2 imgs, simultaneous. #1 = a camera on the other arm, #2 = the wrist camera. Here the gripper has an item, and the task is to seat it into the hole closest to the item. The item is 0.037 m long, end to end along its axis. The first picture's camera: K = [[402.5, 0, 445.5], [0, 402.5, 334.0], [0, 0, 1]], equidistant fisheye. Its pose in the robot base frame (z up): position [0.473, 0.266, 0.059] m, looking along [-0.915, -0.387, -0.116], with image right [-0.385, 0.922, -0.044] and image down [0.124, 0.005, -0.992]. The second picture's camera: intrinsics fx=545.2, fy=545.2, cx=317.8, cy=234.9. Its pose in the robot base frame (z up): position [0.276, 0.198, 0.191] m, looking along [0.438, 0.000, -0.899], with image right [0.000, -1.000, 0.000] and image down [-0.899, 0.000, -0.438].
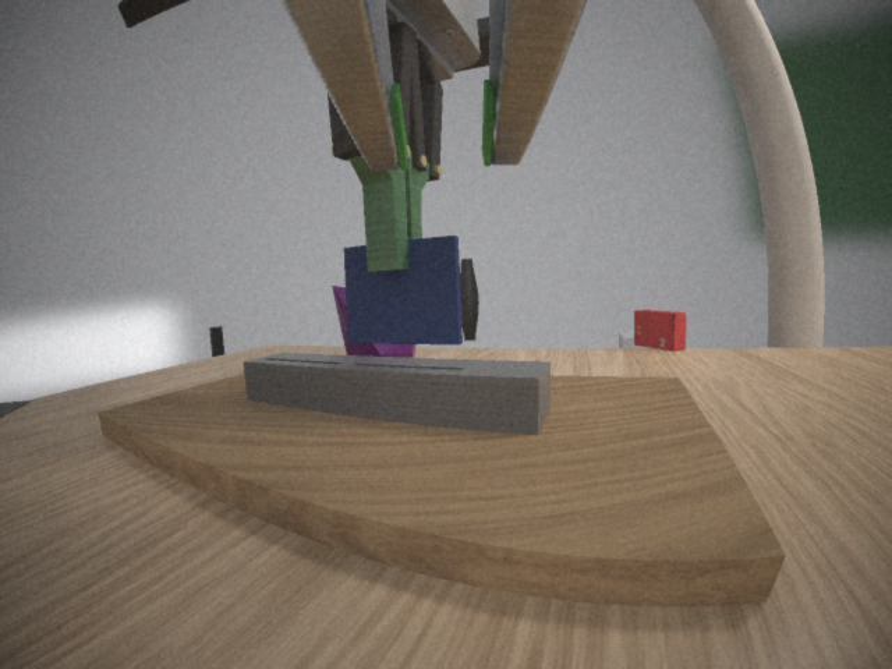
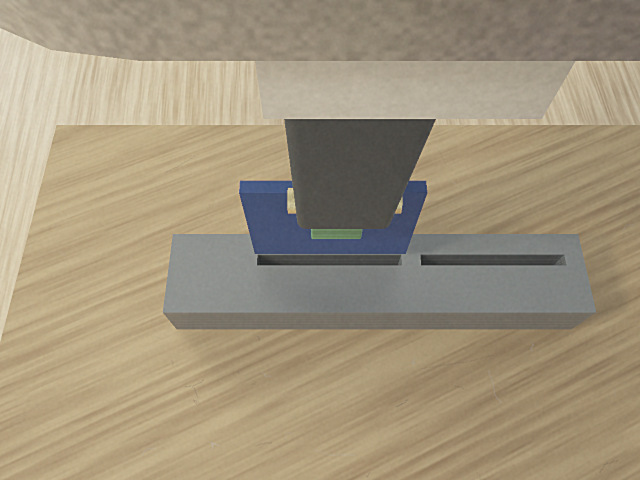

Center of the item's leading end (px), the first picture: [402, 343]
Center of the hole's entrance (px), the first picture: [403, 366]
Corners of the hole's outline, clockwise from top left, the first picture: [349, 364], [355, 363], [464, 367], [460, 370]
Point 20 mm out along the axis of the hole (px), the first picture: [400, 312]
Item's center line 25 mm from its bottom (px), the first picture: [398, 274]
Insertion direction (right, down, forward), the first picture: [0.04, 0.99, 0.12]
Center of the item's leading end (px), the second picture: [330, 249]
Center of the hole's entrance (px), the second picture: [329, 260]
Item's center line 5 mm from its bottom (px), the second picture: [330, 242]
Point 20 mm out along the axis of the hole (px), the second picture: [330, 232]
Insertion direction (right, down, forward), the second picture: [0.00, 0.44, 0.90]
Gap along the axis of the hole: 8.6 mm
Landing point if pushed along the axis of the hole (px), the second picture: [329, 260]
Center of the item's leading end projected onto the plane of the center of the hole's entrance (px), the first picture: [403, 366]
